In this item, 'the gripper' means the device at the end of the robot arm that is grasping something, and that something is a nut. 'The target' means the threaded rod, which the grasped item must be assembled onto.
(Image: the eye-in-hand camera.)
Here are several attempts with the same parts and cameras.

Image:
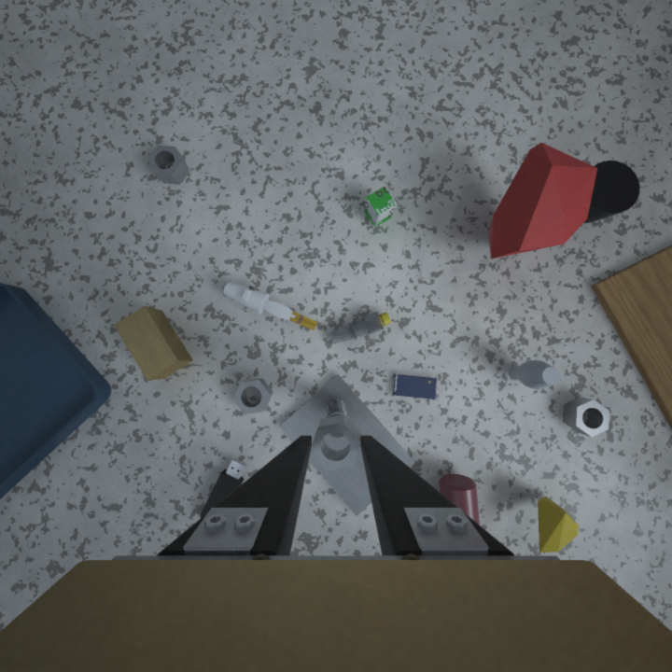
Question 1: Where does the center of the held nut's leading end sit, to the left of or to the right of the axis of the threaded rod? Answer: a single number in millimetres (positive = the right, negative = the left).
-0.5
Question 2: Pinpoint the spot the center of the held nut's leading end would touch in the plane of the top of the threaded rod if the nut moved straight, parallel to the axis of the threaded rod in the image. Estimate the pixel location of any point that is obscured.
(337, 435)

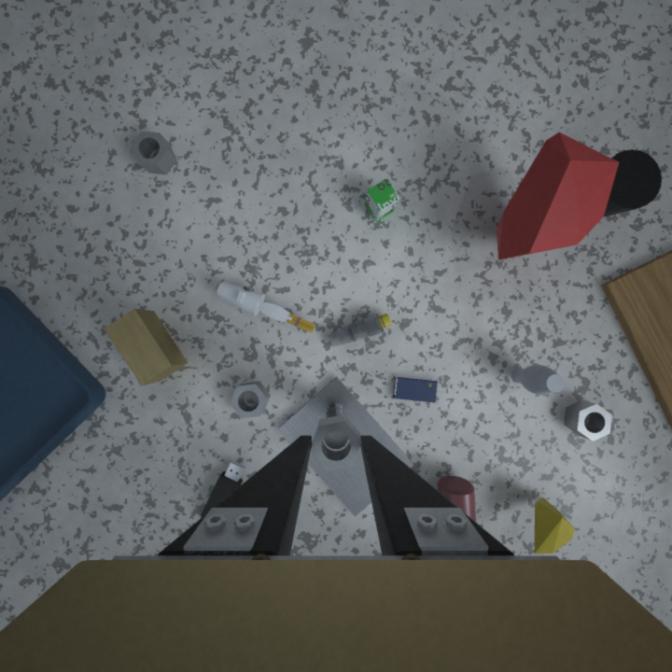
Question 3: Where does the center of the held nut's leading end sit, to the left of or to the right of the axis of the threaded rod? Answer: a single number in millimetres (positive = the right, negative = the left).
0.0
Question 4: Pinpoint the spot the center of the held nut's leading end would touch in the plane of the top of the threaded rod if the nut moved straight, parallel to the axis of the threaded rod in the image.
(336, 437)

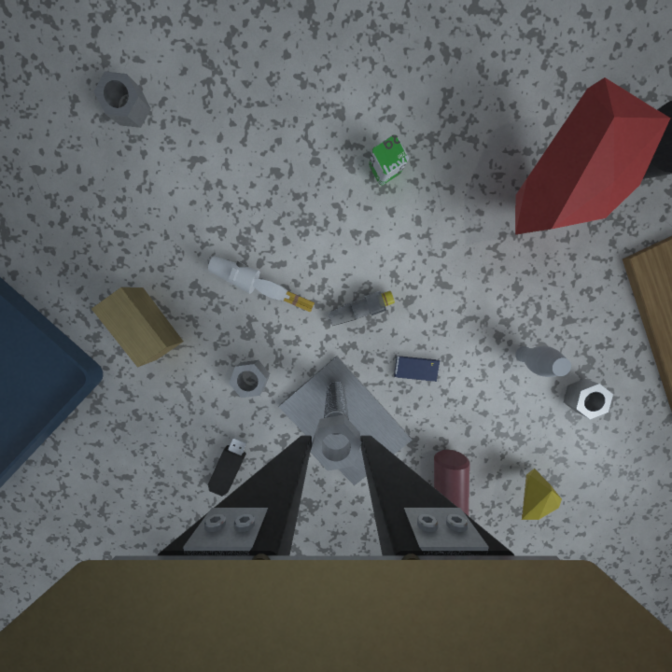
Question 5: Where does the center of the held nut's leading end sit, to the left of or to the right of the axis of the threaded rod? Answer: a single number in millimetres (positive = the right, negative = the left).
-0.2
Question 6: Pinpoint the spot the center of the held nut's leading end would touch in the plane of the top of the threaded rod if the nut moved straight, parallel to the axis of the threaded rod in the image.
(336, 435)

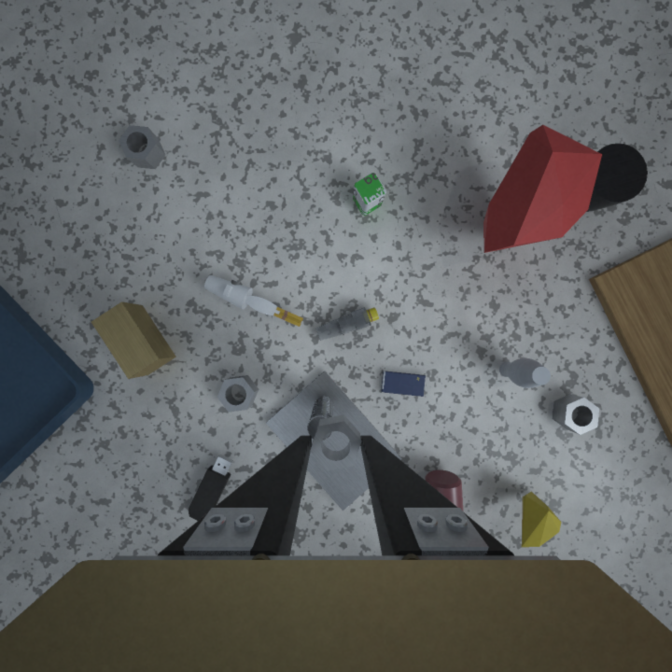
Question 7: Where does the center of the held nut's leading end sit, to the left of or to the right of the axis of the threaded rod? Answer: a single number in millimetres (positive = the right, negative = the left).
10.4
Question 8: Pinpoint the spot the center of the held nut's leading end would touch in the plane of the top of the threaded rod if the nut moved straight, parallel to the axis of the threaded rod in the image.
(336, 437)

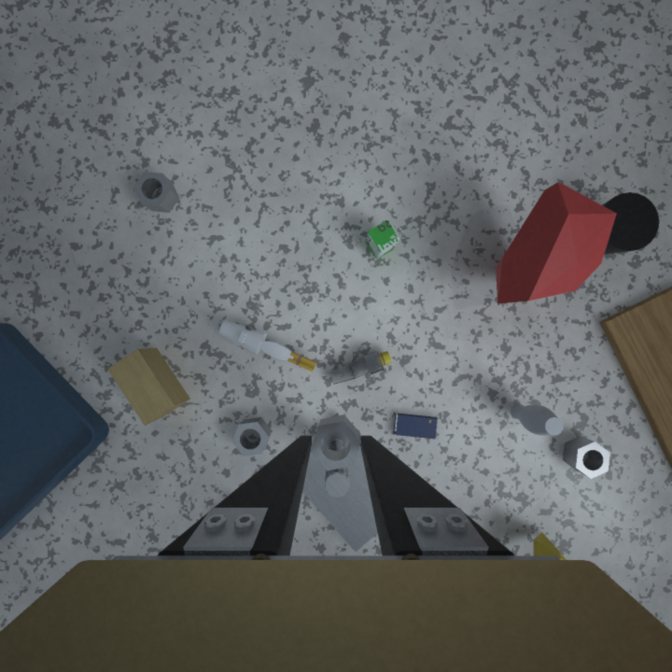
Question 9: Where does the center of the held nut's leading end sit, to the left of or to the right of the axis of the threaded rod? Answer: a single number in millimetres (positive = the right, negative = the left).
-0.1
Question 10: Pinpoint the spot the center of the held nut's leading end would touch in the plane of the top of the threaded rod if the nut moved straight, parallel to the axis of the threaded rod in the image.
(336, 435)

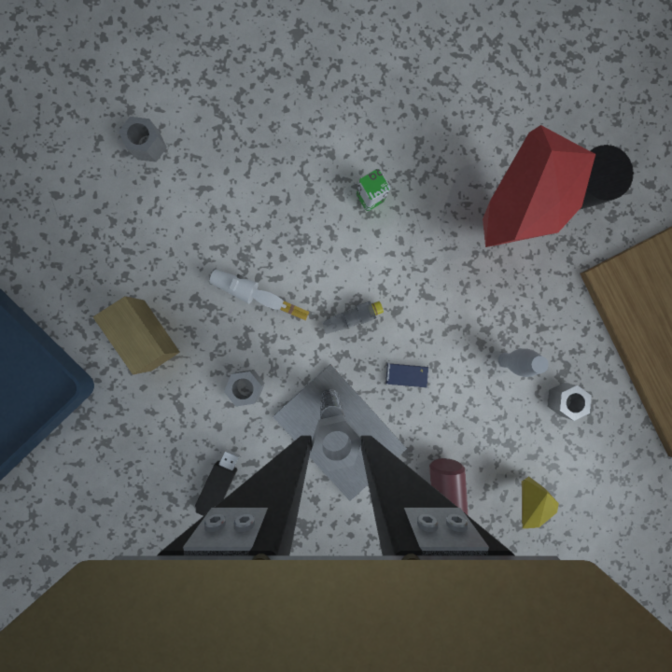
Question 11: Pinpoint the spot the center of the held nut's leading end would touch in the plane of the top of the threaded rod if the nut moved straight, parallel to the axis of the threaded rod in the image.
(334, 435)

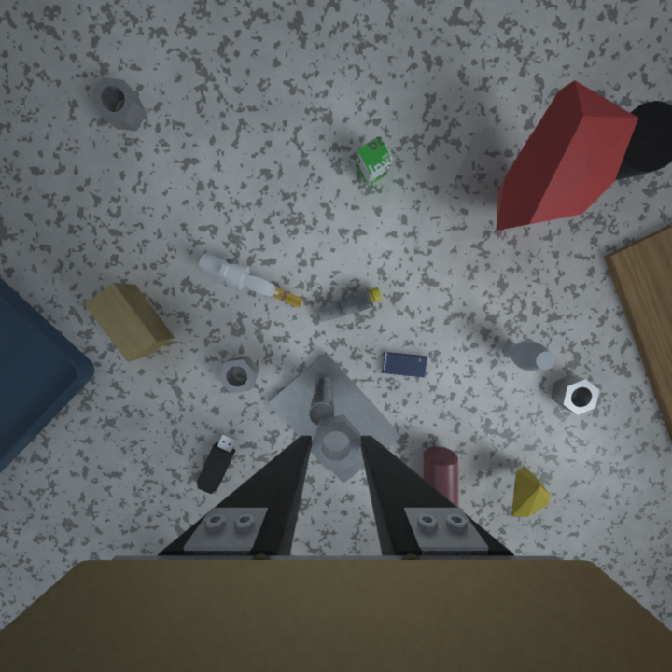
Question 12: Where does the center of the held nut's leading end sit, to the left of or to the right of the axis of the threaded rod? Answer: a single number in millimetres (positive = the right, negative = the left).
9.7
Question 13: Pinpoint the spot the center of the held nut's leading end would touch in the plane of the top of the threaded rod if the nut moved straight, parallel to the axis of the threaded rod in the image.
(336, 434)

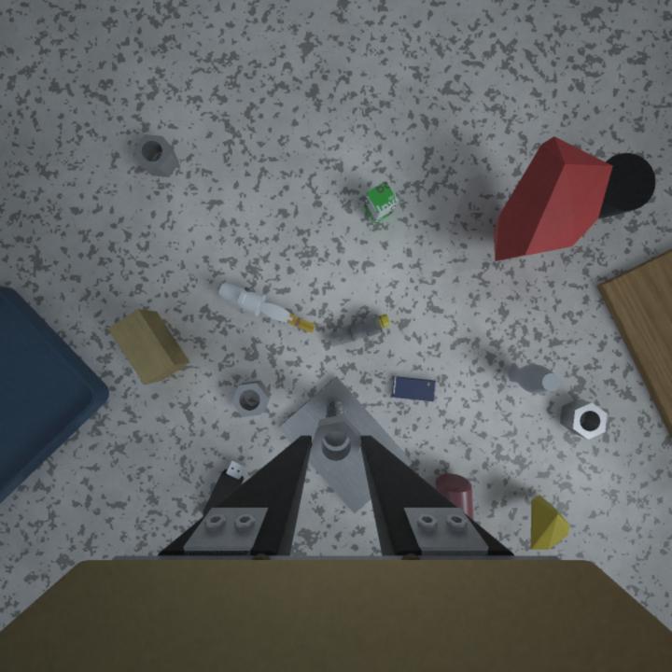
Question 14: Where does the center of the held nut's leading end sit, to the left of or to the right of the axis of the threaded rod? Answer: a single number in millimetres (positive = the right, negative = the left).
0.2
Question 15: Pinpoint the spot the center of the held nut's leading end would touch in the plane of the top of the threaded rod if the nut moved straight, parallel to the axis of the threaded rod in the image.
(336, 435)
